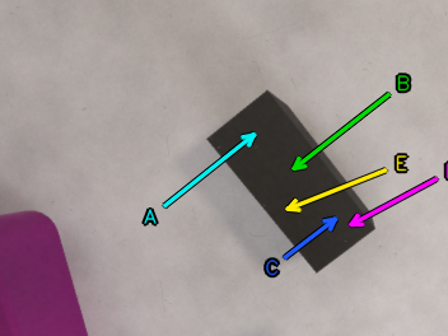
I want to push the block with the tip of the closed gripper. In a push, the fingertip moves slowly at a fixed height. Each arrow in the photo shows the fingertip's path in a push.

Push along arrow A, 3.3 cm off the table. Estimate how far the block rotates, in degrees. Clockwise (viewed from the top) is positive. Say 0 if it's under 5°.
26
